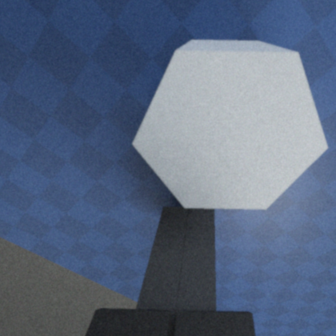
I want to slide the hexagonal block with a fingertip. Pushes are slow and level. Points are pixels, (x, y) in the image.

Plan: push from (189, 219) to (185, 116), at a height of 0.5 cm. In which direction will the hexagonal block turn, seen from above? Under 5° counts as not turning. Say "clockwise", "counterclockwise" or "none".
clockwise
